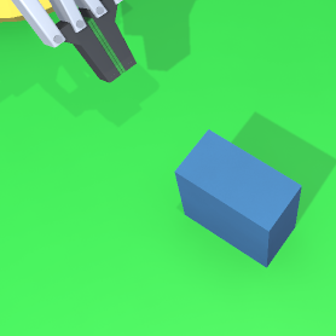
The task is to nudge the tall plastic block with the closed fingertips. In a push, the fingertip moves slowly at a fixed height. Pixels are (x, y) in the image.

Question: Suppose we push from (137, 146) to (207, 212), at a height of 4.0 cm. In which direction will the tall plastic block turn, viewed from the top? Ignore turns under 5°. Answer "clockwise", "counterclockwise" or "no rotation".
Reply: counterclockwise
